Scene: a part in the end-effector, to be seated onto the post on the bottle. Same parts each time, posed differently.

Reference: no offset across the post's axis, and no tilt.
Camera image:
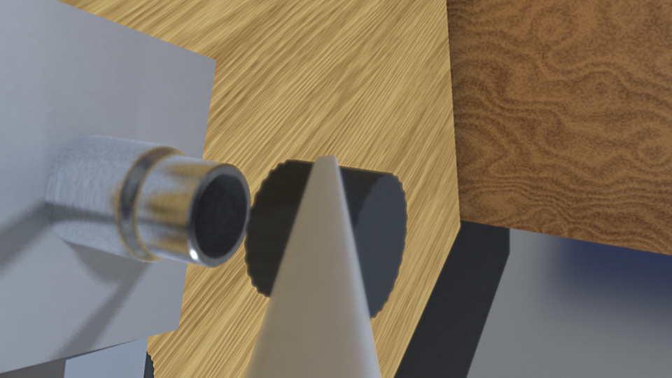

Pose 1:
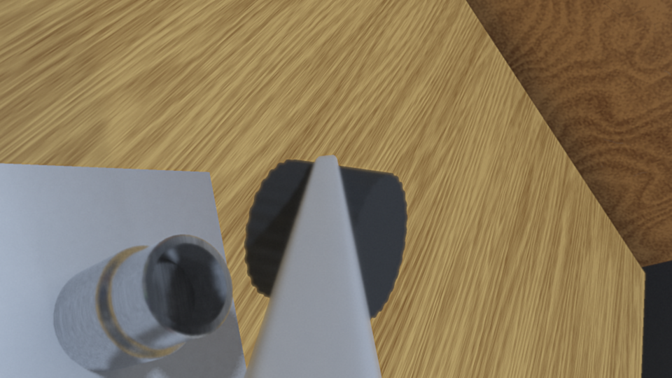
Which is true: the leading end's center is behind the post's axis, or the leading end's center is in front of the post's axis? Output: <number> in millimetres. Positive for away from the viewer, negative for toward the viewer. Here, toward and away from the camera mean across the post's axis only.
10.7
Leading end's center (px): [284, 228]
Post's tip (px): [191, 284]
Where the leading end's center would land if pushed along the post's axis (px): [217, 256]

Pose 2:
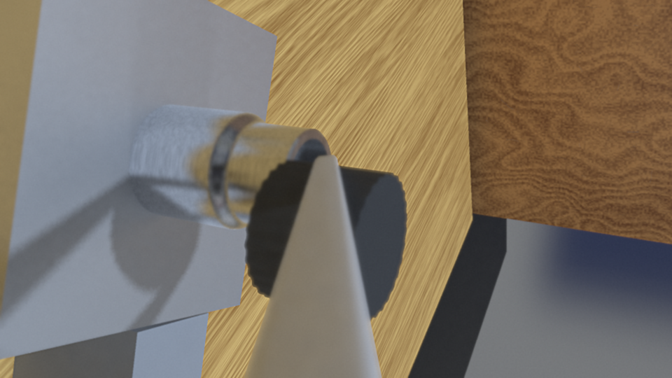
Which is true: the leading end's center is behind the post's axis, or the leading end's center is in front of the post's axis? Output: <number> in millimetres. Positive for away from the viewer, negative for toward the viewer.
-8.9
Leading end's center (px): [284, 228]
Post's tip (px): [309, 181]
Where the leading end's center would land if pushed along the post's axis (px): [283, 228]

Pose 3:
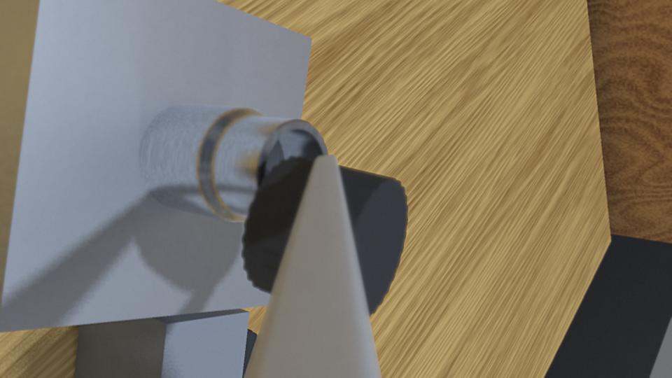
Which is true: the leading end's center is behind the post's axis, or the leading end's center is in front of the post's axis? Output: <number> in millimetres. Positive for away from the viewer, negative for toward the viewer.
-5.6
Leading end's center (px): [283, 223]
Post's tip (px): [296, 172]
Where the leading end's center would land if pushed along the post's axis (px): [271, 221]
